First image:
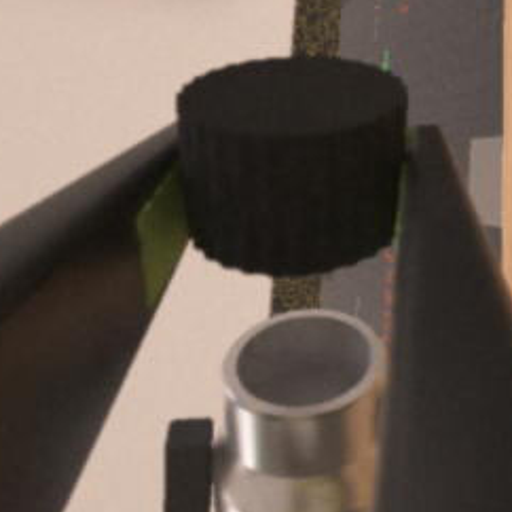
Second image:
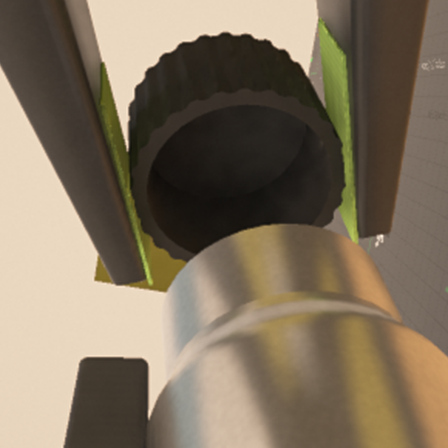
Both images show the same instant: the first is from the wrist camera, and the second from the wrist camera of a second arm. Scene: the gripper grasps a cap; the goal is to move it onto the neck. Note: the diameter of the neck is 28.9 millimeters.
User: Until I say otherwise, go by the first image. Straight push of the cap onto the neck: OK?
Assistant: Yes. It's lined up and straight, so guide it straight on.

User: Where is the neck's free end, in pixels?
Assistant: (304, 357)

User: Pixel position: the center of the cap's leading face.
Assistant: (299, 216)

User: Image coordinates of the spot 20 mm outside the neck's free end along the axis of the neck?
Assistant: (301, 260)

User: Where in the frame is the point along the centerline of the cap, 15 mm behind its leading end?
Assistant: (296, 132)

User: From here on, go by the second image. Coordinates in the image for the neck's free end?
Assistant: (272, 311)

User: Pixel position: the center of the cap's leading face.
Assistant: (239, 187)

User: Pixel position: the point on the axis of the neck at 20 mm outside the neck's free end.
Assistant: (248, 220)

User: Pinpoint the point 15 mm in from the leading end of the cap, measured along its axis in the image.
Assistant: (227, 140)

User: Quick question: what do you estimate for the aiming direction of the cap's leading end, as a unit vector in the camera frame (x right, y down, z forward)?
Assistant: [0.08, 0.54, -0.84]

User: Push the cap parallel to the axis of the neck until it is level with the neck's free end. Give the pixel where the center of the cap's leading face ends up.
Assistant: (272, 310)

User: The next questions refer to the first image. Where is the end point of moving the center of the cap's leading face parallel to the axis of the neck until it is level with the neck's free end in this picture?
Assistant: (304, 358)

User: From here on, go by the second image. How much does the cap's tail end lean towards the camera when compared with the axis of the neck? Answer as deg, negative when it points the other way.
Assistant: 0.0

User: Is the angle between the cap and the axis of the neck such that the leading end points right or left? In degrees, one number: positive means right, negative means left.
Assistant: 0.0

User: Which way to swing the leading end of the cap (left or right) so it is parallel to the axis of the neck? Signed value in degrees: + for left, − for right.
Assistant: 0.0
